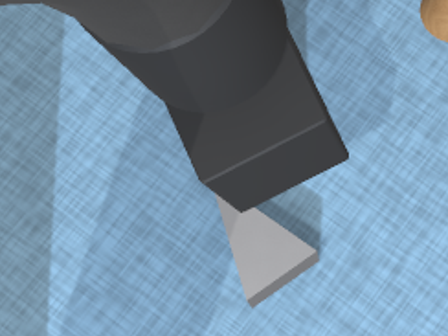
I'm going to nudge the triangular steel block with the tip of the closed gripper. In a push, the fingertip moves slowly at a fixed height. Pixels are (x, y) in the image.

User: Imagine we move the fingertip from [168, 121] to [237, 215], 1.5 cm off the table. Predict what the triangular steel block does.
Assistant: It slides along with almost no turn.
